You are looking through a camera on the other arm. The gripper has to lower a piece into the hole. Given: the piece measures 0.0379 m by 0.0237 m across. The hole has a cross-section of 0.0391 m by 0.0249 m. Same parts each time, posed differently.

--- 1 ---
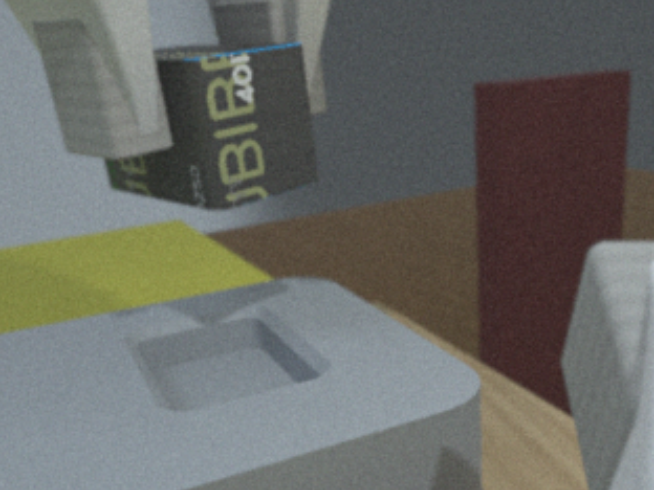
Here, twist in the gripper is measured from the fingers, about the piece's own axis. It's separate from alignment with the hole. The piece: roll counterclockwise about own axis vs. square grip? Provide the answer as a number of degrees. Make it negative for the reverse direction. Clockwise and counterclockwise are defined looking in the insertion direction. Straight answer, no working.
0
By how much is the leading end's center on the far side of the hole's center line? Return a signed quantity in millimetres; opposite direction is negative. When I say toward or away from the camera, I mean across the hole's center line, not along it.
17
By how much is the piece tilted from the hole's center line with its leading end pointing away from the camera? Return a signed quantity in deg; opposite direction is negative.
3
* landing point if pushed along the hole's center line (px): x=232, y=316

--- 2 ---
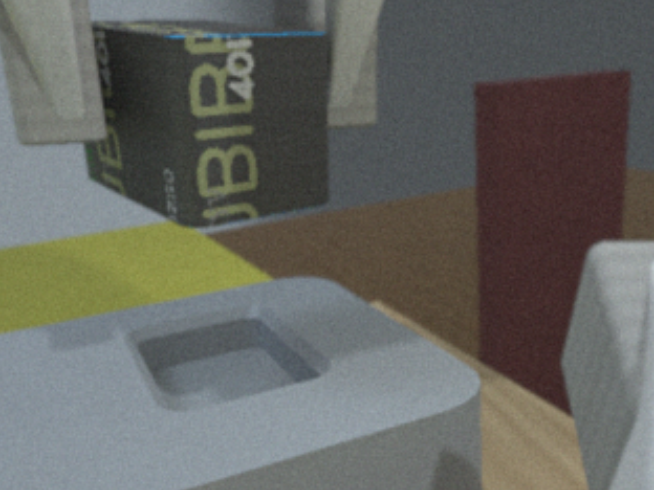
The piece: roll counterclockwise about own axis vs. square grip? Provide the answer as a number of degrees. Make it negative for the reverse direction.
16
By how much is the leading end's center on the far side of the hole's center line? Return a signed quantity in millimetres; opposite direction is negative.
-8
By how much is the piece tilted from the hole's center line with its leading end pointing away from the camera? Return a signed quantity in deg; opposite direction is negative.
5
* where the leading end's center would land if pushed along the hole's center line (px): x=231, y=364

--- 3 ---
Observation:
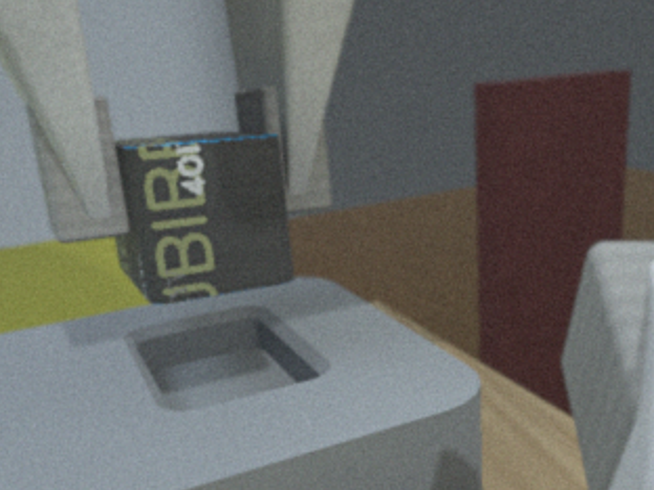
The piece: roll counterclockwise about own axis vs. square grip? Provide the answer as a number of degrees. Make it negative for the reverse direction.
0
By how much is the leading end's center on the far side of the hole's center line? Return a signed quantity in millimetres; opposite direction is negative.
6
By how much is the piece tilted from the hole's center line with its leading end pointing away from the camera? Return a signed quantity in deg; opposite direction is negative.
-4
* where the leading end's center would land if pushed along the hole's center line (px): x=212, y=340

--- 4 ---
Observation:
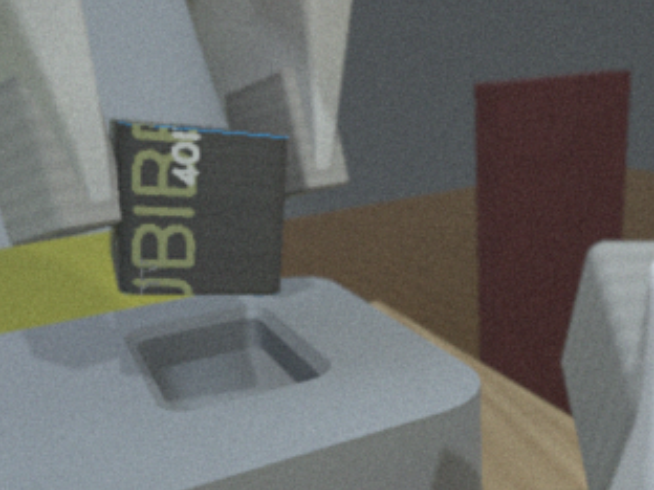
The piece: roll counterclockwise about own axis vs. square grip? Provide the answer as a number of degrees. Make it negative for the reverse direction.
-29
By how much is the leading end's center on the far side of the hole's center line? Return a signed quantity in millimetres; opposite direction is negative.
-2
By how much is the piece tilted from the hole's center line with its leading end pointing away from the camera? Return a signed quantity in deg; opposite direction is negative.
-4
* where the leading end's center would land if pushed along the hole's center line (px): x=203, y=356

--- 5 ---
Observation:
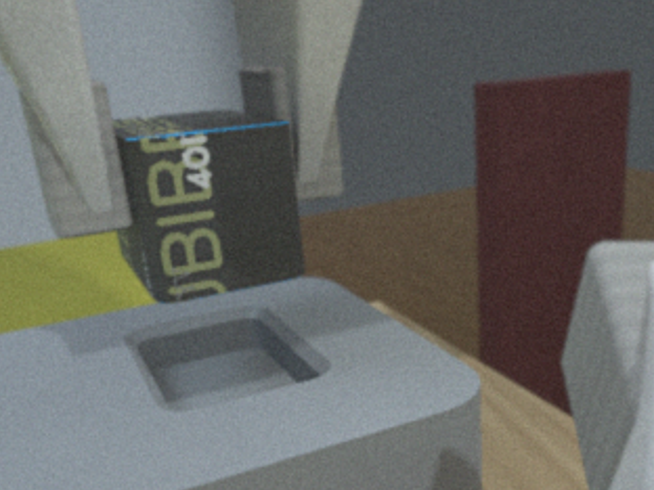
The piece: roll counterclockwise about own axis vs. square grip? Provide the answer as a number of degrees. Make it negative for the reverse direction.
0
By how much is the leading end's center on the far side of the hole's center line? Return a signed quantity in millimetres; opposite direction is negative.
0
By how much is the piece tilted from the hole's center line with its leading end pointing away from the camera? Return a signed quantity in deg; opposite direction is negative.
0
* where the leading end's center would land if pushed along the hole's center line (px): x=220, y=349
